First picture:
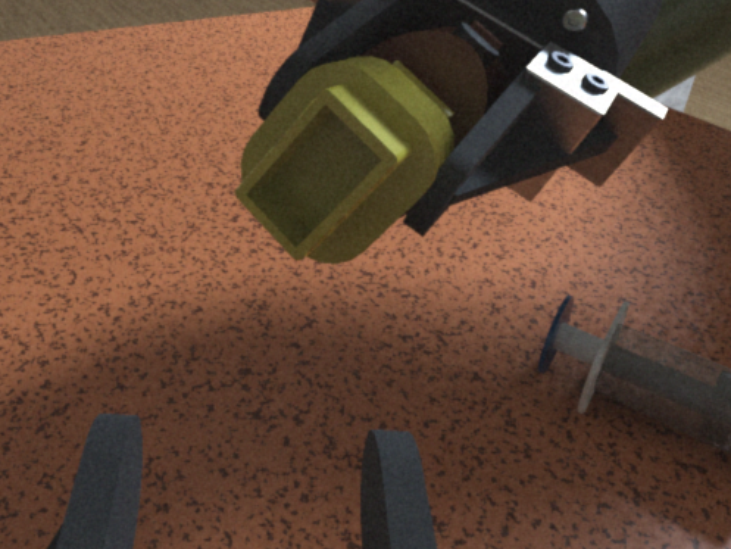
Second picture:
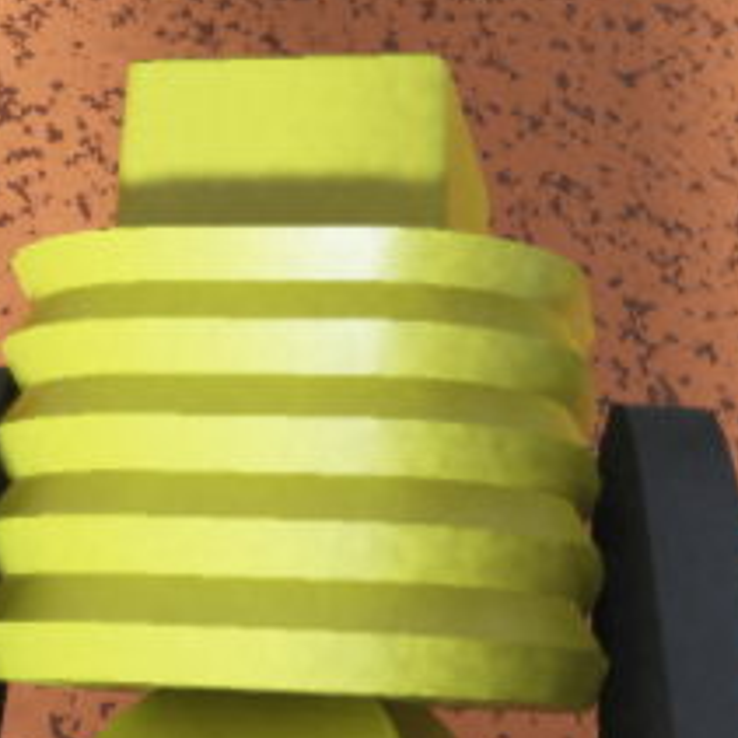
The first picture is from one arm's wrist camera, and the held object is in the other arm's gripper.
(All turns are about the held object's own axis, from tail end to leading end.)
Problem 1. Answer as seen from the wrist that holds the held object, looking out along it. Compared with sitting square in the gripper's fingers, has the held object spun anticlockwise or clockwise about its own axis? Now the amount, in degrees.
Anticlockwise, 10°

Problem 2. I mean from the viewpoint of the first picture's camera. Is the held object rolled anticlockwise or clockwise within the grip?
Clockwise

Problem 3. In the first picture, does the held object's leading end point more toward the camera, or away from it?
Toward

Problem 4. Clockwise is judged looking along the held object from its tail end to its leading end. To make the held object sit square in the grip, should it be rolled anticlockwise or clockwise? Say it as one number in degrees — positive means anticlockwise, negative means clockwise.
-10
